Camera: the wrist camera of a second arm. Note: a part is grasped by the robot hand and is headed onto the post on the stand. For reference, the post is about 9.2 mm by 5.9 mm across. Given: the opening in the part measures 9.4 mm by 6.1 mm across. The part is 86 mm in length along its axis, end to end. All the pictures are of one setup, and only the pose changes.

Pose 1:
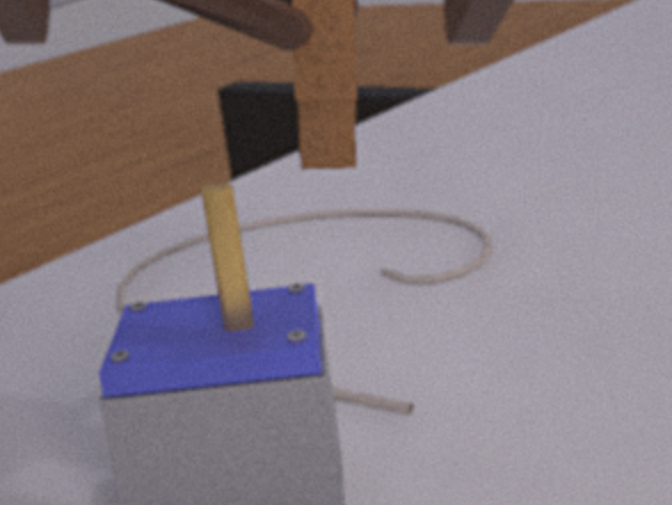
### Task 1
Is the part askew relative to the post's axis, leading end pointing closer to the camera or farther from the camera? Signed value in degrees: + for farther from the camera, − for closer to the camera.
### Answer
-9

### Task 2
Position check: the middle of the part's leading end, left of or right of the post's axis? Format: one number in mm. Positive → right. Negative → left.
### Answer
31.6

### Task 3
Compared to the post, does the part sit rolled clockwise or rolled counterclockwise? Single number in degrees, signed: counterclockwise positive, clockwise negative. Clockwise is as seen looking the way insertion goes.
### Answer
-1

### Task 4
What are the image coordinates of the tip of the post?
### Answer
[216, 188]

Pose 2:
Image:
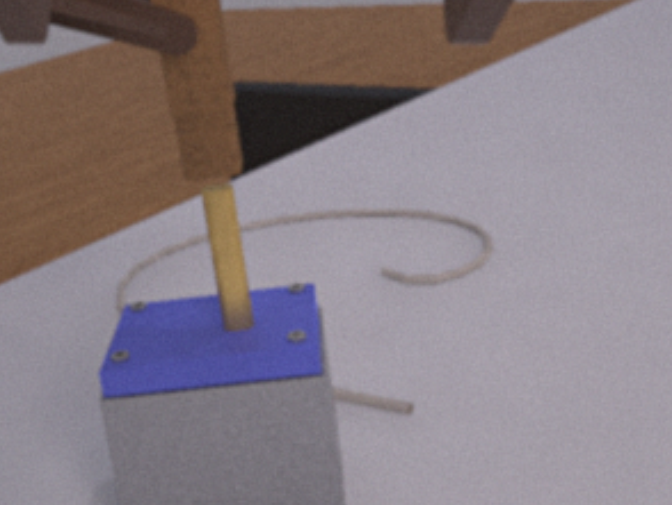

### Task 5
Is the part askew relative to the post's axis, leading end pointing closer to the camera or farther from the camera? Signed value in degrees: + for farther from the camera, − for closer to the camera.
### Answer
0

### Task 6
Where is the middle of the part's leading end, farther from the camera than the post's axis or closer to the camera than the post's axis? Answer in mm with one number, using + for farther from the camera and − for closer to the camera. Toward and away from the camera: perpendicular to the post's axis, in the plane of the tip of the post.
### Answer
0.0

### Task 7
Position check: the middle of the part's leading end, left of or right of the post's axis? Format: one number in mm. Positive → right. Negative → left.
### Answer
0.0

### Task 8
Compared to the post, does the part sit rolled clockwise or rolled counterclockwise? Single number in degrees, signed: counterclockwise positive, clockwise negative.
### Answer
0

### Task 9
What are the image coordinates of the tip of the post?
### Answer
[216, 188]
